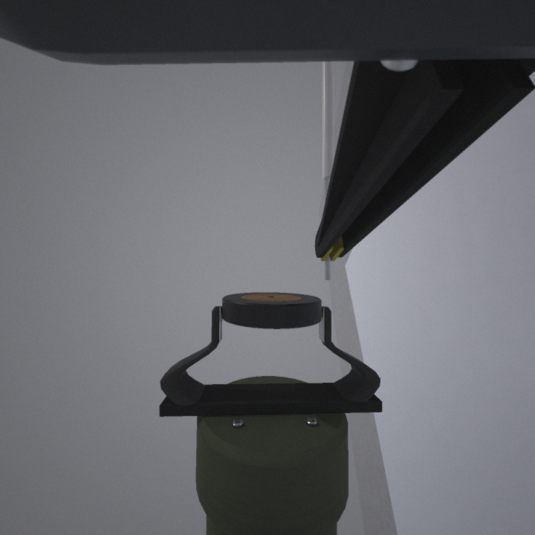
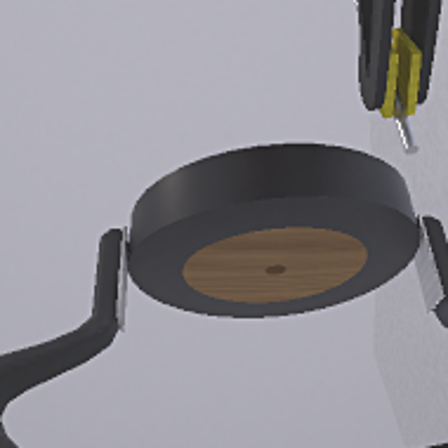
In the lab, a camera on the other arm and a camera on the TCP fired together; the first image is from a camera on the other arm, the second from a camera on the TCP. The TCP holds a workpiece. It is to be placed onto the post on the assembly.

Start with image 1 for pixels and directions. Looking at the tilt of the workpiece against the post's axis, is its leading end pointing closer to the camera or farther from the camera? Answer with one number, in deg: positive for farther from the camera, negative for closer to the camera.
-2
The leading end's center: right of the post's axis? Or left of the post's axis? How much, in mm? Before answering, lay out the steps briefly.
Leading end at (271, 297), post at (328, 280)
Gap along the axis ≈ 9.8 mm
Pushed straight on, it lands at (271, 279)
Its miss has a component of 56.5 px left
Scale that way ≈ 1.86 px/mm
Offset = 56.5 / 1.86 = 30.4 mm
Final answer: Left, 30.4 mm
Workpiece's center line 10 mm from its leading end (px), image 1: (271, 314)
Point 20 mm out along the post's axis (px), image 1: (328, 317)
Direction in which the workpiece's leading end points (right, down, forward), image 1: [0.01, -1.00, -0.01]
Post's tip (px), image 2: (411, 150)
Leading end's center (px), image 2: (271, 221)
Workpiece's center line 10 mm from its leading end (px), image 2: (275, 266)
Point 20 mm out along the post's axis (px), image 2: (437, 232)
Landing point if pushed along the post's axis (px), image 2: (266, 181)
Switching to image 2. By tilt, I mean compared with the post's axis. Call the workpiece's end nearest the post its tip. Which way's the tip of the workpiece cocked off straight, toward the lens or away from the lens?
Toward
